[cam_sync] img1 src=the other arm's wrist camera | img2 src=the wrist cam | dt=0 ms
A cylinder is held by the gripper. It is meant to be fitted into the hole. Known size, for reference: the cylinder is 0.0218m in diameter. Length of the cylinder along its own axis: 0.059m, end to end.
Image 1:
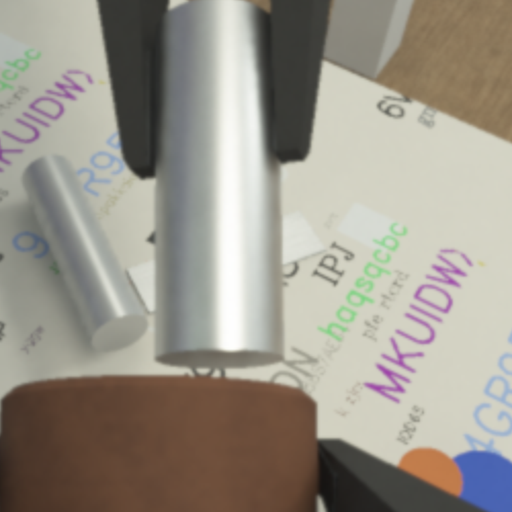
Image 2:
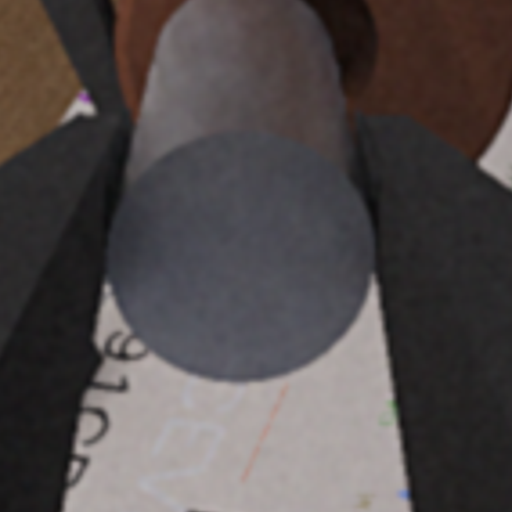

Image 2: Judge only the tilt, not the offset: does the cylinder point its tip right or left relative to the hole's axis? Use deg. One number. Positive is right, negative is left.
-0.5

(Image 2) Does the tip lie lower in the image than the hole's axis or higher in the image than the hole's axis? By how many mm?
lower, 1 mm

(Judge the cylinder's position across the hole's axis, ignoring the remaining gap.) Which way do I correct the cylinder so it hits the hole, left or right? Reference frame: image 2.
right
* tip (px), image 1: (219, 359)
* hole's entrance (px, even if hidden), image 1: (185, 394)
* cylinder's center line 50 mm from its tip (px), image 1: (217, 80)
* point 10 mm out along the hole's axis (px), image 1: (186, 335)
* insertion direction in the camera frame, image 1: [0.00, 0.99, -0.16]
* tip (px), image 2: (244, 69)
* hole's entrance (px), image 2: (289, 46)
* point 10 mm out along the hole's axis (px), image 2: (290, 68)
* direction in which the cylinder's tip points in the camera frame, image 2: [-0.08, -0.19, 0.98]
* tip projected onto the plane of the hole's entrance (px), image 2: (245, 56)
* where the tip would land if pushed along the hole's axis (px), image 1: (219, 394)
